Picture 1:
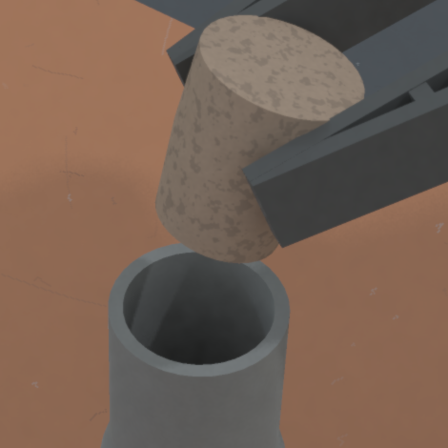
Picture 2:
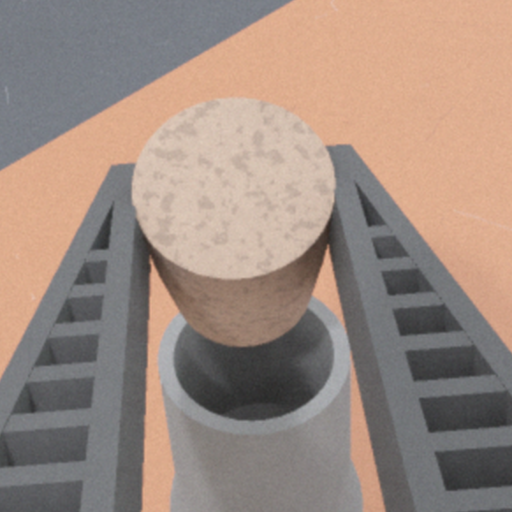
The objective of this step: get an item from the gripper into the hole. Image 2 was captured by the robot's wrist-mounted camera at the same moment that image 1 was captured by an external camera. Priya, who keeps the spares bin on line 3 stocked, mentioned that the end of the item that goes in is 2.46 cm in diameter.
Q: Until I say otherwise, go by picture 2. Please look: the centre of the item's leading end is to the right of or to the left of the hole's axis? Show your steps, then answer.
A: Leading end at [242, 279], hole at [253, 354]
Gap along the axis ≈ 20.7 mm
Pushed straight in, it lands at [250, 366]
Its miss has a component of 4.4 px to the left
Scale that way ≈ 6.34 px/mm
Offset = 4.4 / 6.34 = 0.7 mm
So: left

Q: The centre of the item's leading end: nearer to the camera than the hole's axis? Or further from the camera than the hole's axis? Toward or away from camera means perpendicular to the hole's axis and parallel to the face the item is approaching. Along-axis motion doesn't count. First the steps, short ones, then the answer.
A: Picture 2: leading end at [242, 279], hole at [253, 354]
Picture 1: leading end at [217, 219], hole at [198, 306]
Let g be the gap along the axis, d the offset away from picture 2's camera, and s the offset to the right in picture 2
s ≈ -0.7 mm
In picture 2 it looks 11.0 mm out along the axis: 0.62 g + 0.78 d = 11.0
In picture 1 it looks 14.1 mm out along the axis: 0.67 g - 0.31 d + 0.67 s = 14.1
Solving: g = 20.7 mm, d = -2.3 mm
So: nearer

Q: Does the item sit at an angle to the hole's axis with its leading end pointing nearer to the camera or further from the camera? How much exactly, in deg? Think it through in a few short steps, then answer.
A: Leading end at [242, 279]
30 mm back along its center line: [233, 186]
If it were straight, that would be at [229, 129]
The difference has a component of 49.2 px nearer to the camera
At about 5.3 px/mm, that's 49.2 / 5.3 = 9.3 mm
Its tail end leans asin(9.3 / 30) = 18° that way, so its leading end points further from the camera
So: further, 18°

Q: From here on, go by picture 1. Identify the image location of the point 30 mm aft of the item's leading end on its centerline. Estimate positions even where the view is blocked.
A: [281, 68]

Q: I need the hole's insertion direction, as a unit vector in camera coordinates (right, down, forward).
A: [0.02, 0.70, 0.71]

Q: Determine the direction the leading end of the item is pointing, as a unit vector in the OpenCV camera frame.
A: [-0.27, 0.74, 0.61]

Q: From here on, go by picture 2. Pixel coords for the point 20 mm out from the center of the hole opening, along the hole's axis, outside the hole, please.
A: [246, 269]

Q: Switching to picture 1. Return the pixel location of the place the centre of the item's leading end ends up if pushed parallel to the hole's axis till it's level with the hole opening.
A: [213, 305]

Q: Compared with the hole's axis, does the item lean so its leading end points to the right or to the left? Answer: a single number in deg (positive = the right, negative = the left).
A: -16
